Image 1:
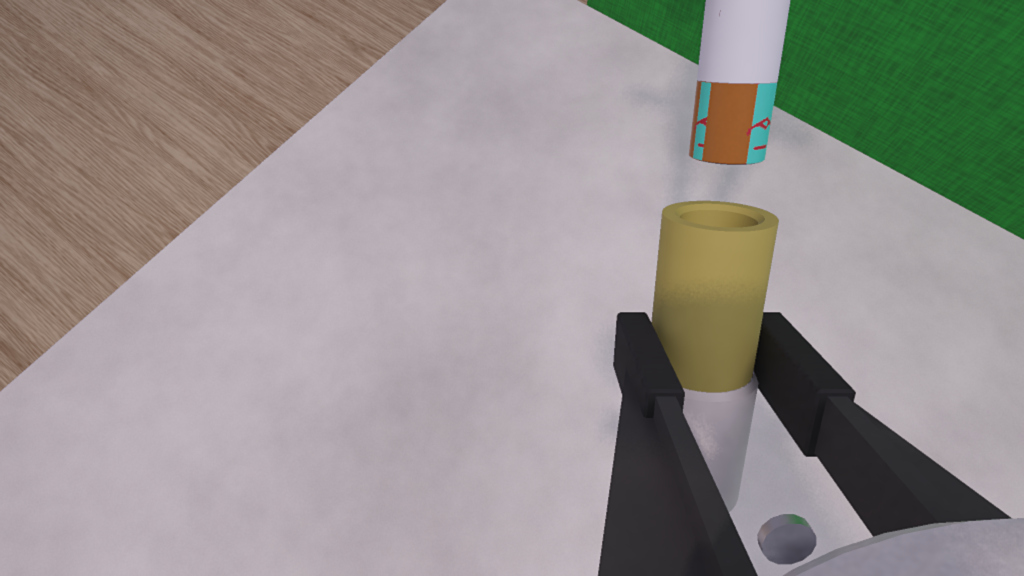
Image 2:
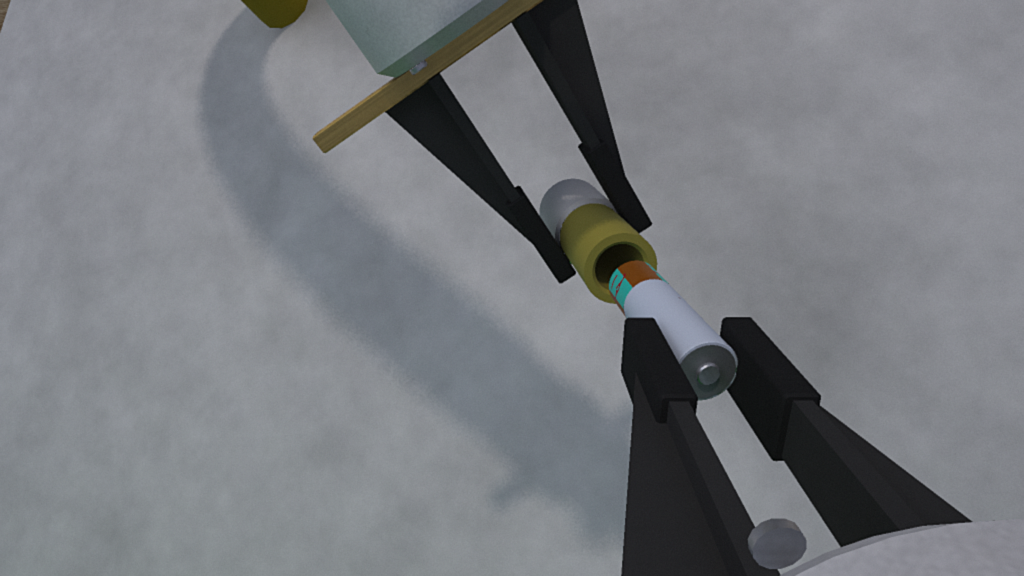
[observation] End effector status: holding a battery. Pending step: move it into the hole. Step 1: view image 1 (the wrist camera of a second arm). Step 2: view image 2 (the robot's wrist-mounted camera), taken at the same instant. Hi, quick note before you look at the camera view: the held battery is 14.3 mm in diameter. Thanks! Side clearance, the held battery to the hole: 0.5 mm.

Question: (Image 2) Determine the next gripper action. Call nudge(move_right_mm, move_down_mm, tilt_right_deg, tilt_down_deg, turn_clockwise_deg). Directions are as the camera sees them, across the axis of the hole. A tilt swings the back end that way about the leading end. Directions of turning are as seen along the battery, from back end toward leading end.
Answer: nudge(-0.2, -0.2, 0, 0, 0)
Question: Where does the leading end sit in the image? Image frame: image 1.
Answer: [725, 158]
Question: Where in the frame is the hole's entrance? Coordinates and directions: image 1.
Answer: [719, 214]
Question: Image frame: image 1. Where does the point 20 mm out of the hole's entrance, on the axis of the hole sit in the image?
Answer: [732, 113]
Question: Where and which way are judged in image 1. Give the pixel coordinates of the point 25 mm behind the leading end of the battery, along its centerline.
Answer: [744, 20]
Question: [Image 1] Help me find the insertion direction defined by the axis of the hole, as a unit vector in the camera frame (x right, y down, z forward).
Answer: [0.00, 0.92, 0.39]
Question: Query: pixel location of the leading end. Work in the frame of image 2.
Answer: [633, 283]
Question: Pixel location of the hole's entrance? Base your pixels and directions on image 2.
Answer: [620, 269]
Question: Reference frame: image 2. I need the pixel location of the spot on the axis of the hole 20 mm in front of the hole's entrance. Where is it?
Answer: [642, 294]
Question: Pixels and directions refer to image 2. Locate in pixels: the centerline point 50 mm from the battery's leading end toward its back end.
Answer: [706, 372]
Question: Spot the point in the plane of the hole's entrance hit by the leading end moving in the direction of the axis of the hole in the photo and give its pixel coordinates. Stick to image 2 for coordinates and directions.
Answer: [621, 269]
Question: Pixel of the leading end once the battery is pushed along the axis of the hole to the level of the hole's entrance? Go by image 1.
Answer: [718, 214]
